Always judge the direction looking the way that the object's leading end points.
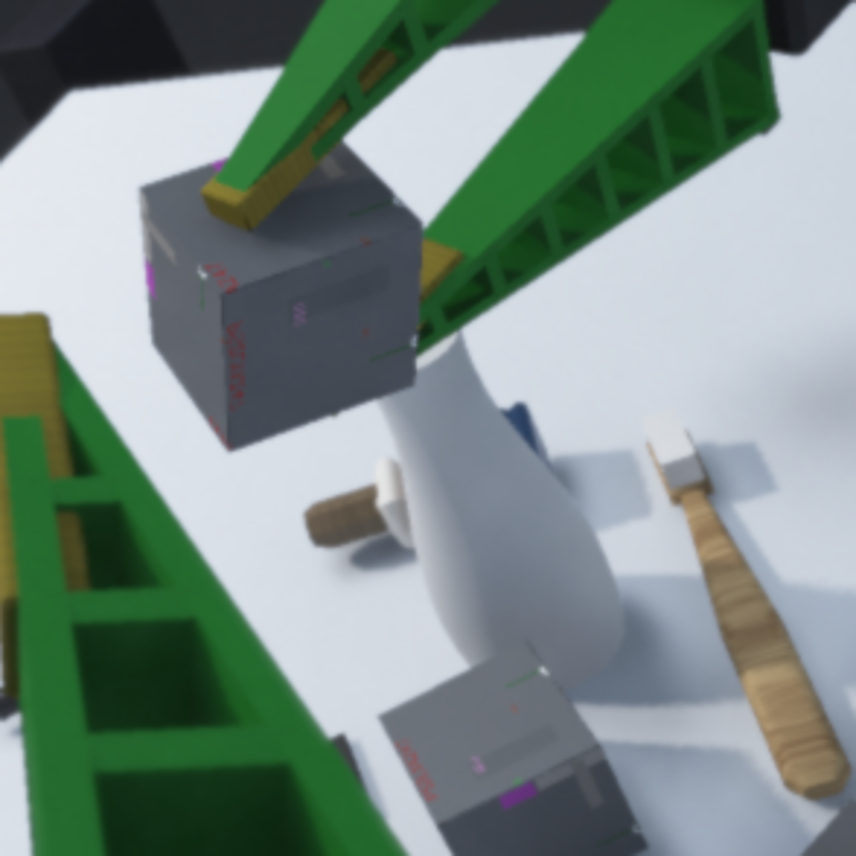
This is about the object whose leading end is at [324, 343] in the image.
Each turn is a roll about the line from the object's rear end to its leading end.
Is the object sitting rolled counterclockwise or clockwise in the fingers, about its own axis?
counterclockwise
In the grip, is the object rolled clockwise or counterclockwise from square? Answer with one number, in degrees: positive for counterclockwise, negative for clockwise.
17
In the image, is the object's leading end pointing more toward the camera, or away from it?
toward
